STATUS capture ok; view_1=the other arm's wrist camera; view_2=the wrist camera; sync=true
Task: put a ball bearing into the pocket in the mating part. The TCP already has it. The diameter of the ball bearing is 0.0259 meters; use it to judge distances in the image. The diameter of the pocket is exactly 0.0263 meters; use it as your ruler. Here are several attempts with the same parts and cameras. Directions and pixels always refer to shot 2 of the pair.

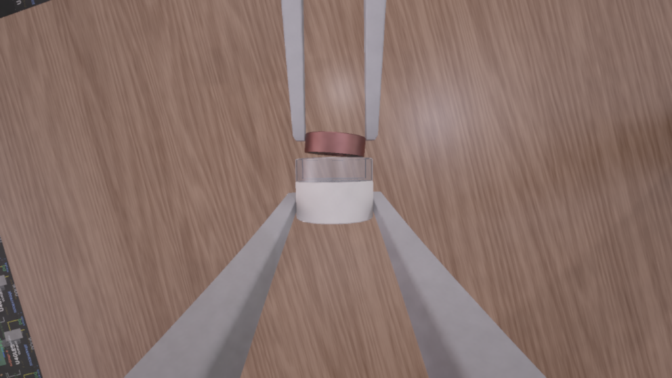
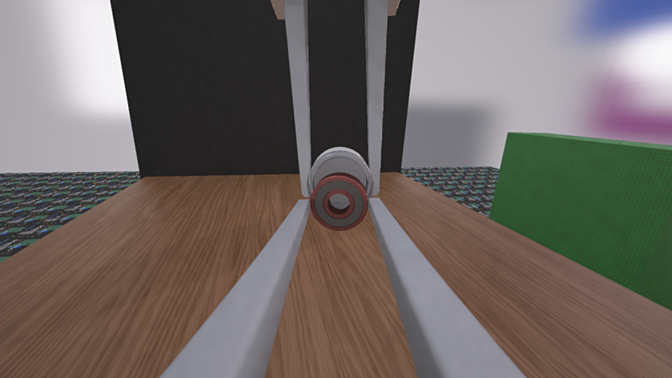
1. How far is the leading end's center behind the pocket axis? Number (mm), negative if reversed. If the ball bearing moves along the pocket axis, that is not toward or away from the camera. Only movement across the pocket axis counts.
5.9
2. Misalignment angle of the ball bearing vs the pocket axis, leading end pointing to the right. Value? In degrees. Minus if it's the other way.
5
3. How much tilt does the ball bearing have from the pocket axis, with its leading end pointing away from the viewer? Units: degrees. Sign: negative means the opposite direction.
0
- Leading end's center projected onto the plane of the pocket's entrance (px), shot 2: (340, 197)
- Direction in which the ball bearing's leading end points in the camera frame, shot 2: [0.10, -0.26, 0.96]

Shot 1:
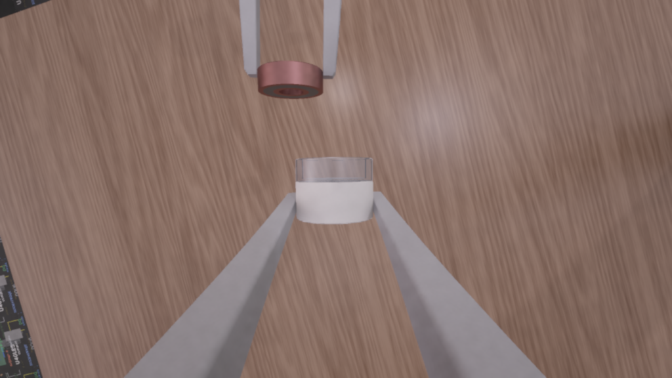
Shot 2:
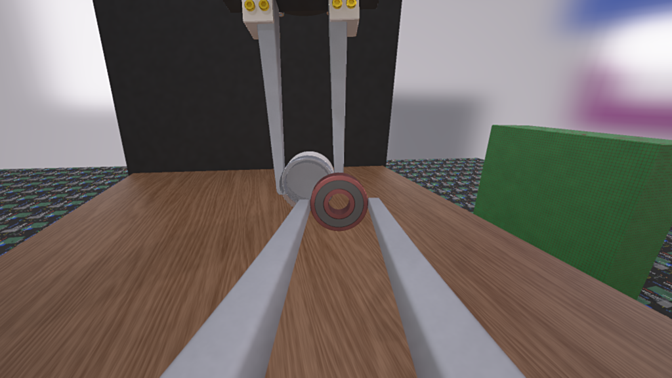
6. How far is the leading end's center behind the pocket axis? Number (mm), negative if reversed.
-2.4
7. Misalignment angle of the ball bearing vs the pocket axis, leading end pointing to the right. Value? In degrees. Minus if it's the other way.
0
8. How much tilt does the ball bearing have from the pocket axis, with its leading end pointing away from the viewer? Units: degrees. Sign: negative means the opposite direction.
3
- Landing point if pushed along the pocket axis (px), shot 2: (337, 184)
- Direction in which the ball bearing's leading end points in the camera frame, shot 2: [-0.02, -0.23, 0.97]

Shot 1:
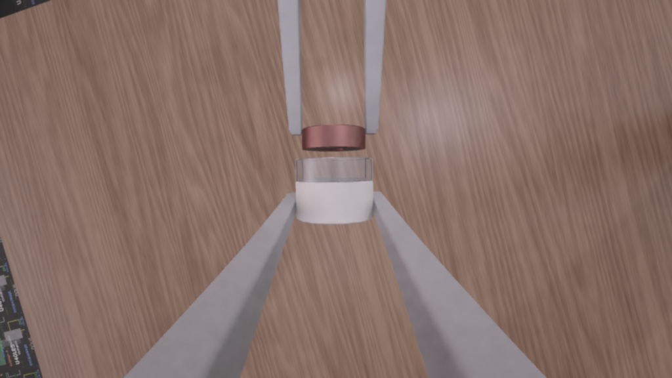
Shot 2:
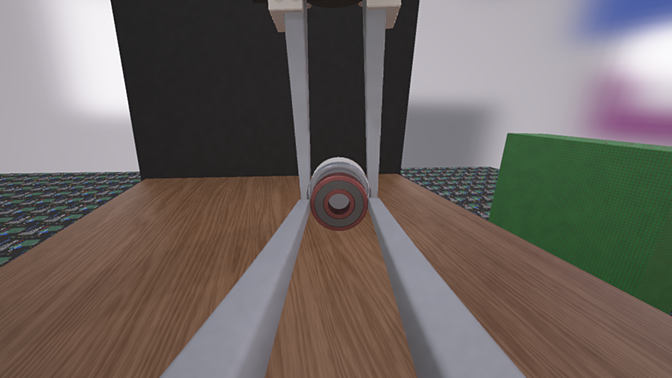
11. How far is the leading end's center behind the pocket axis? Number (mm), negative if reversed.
0.0
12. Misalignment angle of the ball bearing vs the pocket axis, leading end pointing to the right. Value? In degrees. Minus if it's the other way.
0
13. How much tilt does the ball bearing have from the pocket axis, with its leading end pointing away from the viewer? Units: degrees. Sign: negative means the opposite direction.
0
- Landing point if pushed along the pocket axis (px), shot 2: (339, 196)
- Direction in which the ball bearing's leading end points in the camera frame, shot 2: [0.01, -0.26, 0.97]

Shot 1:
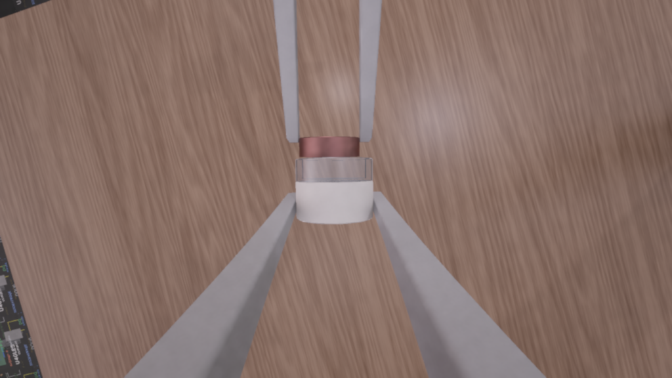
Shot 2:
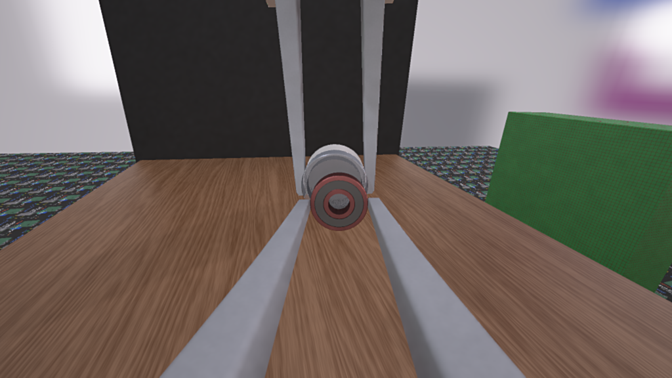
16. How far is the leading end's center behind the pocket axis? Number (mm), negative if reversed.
5.7
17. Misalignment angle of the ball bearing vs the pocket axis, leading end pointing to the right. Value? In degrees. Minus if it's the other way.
0
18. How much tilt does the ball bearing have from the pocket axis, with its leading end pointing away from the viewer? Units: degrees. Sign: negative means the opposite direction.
4
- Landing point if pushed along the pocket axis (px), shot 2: (339, 198)
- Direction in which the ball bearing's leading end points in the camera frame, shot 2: [0.01, -0.26, 0.97]
